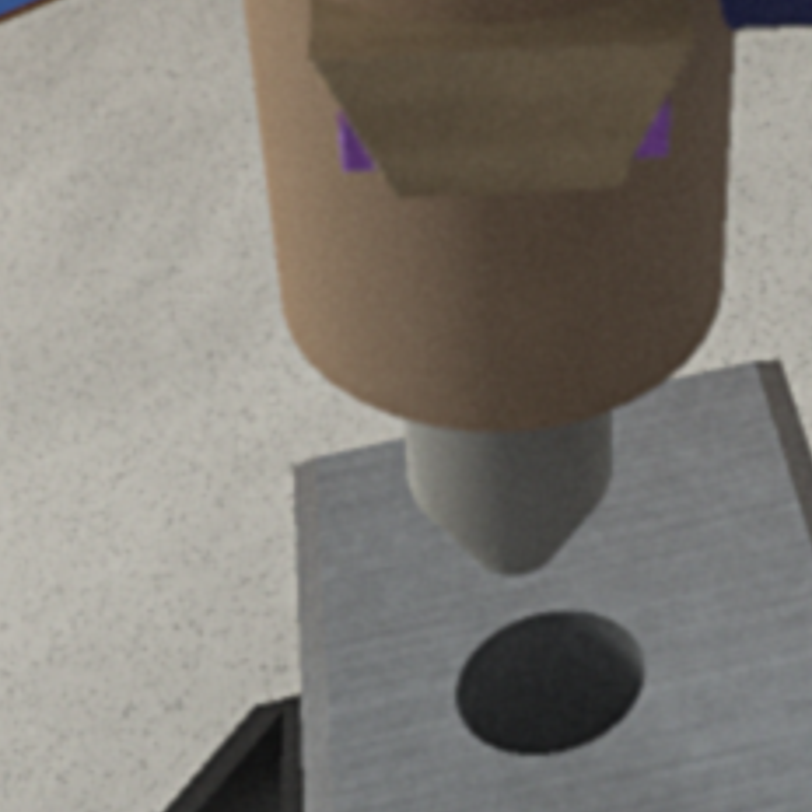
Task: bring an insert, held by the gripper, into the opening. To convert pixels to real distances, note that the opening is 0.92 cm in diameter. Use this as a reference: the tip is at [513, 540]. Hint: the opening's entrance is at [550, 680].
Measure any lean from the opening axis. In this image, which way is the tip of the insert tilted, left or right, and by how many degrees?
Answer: Left, 8 degrees
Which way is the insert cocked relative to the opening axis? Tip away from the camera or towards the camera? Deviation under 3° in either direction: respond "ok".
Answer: away
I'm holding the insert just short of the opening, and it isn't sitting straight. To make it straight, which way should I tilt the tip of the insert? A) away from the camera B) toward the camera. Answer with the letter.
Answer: B
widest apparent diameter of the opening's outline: 194 px
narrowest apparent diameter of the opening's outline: 140 px
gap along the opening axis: 9.2 mm
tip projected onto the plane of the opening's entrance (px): [549, 679]
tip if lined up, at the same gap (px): [513, 541]
